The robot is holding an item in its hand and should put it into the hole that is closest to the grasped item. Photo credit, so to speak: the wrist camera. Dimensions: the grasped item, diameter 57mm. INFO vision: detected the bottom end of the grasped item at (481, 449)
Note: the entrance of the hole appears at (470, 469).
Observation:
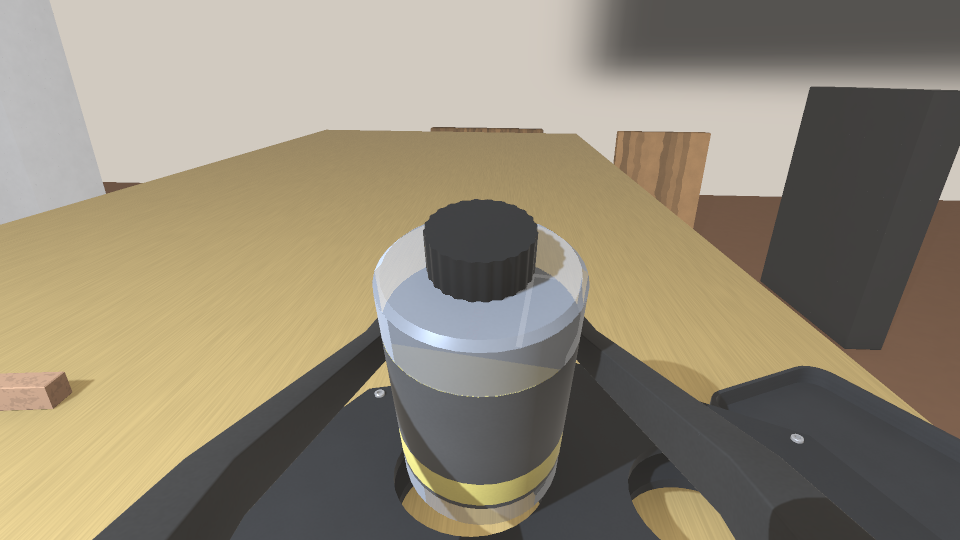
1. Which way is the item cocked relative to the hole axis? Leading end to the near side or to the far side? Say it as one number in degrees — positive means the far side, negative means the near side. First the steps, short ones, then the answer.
If it were straight, the item would be seen about 47° from end-on
It's seen about 31° from end-on
Its top leans 47 - 31 = 16° to the near side, so its leading end points to the far side
=> 16

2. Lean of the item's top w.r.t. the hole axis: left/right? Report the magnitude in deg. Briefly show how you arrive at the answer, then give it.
Leading end at (481, 449)
50 mm back along its center line: (481, 362)
If it were straight, that would be at (483, 334)
The difference has a component of 2.3 px left
At about 3.06 px/mm, that's 2.3 / 3.06 = 0.8 mm
Its top leans asin(0.8 / 50) = 1° that way, so its leading end points right
=> Left, 1 deg

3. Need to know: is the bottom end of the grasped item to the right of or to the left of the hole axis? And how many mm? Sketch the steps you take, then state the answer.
Leading end at (481, 449), hole at (470, 469)
Gap along the axis ≈ 9.2 mm
Pushed straight in, it lands at (481, 468)
Its miss has a component of 10.3 px right
Scale that way ≈ 2.59 px/mm
Offset = 10.3 / 2.59 = 4.0 mm
=> Right, 4.0 mm

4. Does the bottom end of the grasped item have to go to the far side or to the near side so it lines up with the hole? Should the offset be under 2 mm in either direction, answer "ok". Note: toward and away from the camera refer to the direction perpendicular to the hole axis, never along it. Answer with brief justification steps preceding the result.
Leading end at (481, 449), hole at (470, 469)
Gap along the axis ≈ 9.2 mm
Pushed straight in, it lands at (481, 468)
Its miss has a component of 0.8 px to the far side
Scale that way ≈ 1.96 px/mm
Offset = 0.8 / 1.96 = 0.4 mm
=> ok
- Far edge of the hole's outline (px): (472, 418)
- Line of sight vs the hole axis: 45 deg
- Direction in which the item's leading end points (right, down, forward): [0.01, 0.78, 0.63]
